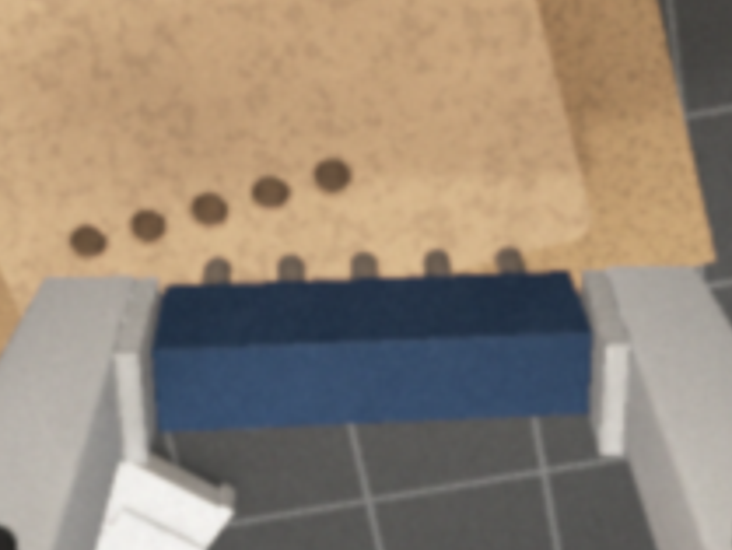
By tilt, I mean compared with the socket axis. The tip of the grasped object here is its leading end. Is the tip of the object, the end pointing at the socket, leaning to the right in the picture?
No
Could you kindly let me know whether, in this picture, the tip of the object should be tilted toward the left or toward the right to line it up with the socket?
The tip should be tilted toward the right.
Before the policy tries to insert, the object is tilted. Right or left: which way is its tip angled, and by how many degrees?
Left, 2 degrees
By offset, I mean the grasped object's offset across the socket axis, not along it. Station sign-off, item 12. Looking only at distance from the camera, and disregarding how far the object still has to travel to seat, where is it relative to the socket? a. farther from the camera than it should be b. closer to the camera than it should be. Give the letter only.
b
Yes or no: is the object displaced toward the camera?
Yes
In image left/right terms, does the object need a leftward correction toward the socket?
Yes
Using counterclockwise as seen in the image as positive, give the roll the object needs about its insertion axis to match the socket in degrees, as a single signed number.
16
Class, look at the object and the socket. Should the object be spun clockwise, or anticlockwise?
anticlockwise
